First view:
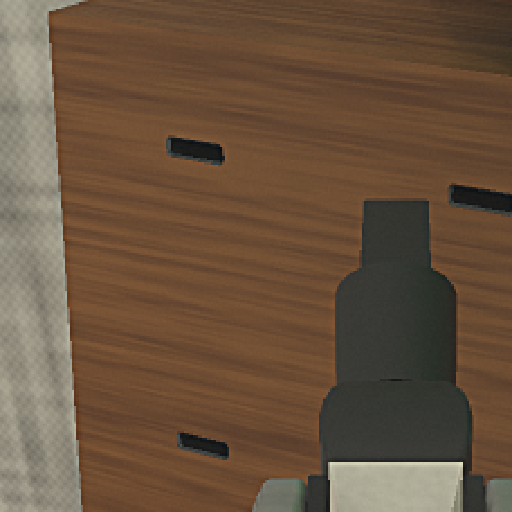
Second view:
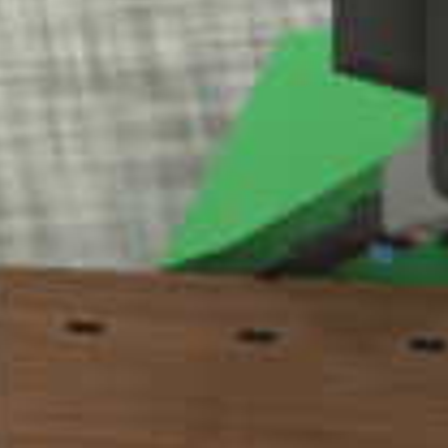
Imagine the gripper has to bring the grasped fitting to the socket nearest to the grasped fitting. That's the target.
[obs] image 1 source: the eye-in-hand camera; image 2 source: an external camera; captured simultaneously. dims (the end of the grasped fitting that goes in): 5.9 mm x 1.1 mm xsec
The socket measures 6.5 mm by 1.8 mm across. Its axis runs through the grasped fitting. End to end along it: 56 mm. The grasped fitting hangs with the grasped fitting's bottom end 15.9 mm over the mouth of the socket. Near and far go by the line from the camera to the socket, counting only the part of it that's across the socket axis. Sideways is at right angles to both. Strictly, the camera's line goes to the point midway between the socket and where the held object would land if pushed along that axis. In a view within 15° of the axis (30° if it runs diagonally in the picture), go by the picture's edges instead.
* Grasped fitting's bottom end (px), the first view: [395, 204]
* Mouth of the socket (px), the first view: [481, 199]
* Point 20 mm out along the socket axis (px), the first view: [404, 266]
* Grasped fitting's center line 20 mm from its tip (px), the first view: [395, 329]
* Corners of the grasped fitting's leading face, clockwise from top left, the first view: [363, 199], [428, 199], [428, 210], [363, 210]
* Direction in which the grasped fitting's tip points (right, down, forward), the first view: [0.00, -0.56, 0.83]
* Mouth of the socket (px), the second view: [256, 336]
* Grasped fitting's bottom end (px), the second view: [260, 278]
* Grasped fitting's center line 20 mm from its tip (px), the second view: [327, 248]
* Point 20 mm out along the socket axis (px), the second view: [281, 287]
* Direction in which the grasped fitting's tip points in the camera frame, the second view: [-0.42, 0.25, 0.87]
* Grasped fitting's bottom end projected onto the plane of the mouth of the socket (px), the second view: [241, 317]
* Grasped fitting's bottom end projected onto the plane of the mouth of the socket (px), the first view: [457, 157]

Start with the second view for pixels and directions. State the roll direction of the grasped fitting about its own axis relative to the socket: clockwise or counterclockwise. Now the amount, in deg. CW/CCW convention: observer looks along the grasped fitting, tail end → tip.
0°

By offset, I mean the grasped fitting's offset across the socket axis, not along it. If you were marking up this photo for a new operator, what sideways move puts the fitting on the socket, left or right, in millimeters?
Right, 4 mm

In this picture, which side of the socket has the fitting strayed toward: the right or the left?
It has strayed toward the left.

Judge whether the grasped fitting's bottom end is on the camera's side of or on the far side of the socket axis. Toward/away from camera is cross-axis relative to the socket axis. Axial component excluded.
Far side

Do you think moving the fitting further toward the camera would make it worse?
No

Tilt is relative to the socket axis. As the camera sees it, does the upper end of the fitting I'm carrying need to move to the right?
No

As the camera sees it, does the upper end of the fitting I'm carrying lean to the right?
Yes
